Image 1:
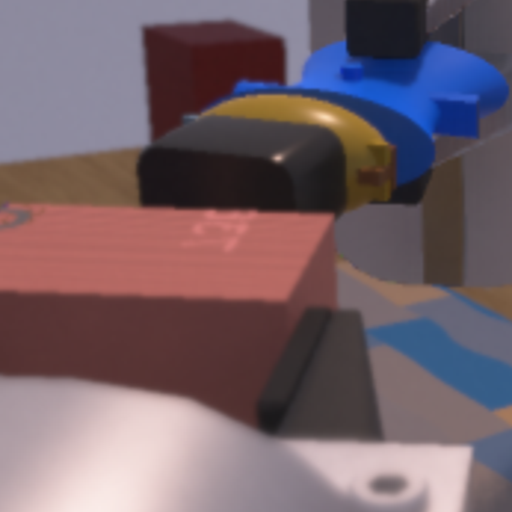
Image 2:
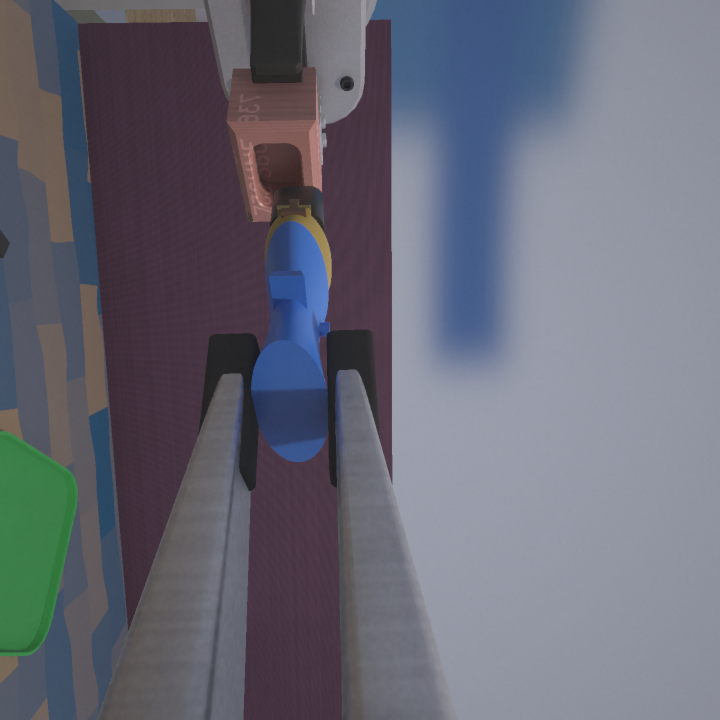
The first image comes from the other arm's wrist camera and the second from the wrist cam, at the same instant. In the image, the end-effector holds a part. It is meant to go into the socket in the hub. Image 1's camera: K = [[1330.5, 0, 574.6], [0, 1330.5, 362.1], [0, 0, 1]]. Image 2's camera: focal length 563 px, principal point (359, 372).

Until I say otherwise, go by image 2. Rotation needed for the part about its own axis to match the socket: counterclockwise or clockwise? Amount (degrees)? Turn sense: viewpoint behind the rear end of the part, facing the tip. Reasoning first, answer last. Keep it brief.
Across its tip, its midline runs from (277, 221) to (323, 220)
Matched to the socket, that would run from (277, 221) to (323, 220)
So it's rolled about 0°
=> 0°
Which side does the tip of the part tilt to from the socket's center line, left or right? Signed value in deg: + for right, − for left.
1
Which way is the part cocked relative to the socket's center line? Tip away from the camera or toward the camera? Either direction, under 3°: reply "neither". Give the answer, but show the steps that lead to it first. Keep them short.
If it were straight, the part would be seen about 44° from end-on
It's seen about 32° from end-on
Its rear end leans 44 - 32 = 12° toward the camera, so its tip points away from the camera
=> Away
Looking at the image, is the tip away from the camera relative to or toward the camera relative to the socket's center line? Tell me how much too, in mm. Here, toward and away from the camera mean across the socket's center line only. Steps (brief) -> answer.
Image 2: tip at (300, 221), socket at (278, 178)
Image 1: tip at (216, 202), socket at (192, 303)
Let g be the gap along the axis, d the offset away from image 2's camera, and s the offset to the right in image 2
s ≈ 6.2 mm
In image 2 it looks 9.8 mm out along the axis: 0.64 g + 0.76 d - 0.02 s = 9.8
In image 1 it looks 10.9 mm out along the axis: 0.47 g - 0.6 d + 0.64 s = 10.9
Solving: g = 15.1 mm, d = 0.3 mm
=> Away, 0.3 mm
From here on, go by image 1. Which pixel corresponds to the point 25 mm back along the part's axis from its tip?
(306, 144)
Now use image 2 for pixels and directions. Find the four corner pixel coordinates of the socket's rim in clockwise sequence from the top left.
(247, 145), (298, 144), (304, 207), (259, 208)
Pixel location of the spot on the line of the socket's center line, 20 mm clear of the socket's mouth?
(275, 232)
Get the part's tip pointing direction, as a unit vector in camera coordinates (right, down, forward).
[-0.05, -0.73, 0.68]
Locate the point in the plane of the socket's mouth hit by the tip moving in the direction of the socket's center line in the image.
(301, 180)
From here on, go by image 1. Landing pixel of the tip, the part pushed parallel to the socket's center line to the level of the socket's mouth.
(177, 248)
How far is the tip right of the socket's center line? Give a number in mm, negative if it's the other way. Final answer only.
-0.8
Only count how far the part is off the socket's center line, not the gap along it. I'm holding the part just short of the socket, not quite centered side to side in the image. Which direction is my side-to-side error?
Leftward.
